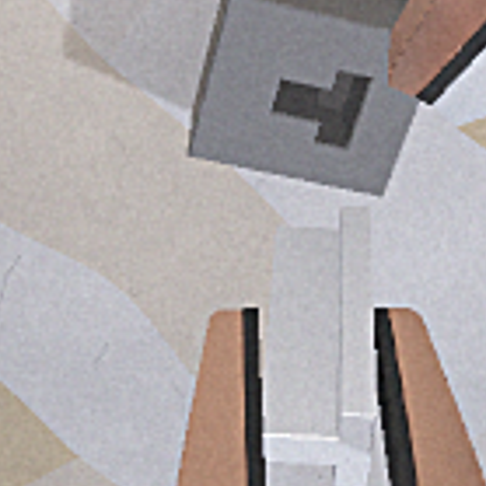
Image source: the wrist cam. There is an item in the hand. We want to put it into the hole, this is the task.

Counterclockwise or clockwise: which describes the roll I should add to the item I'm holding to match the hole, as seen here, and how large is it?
Clockwise, 13°.
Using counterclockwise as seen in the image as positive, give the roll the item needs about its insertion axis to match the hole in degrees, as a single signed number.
-13
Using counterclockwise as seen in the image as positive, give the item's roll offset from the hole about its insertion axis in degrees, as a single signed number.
13
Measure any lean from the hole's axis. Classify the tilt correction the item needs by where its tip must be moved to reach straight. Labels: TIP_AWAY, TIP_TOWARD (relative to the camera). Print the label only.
TIP_TOWARD
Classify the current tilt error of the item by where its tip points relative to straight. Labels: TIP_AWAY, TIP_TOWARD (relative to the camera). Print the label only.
TIP_AWAY
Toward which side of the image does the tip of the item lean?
Right
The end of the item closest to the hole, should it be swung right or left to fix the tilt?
It should be swung left.
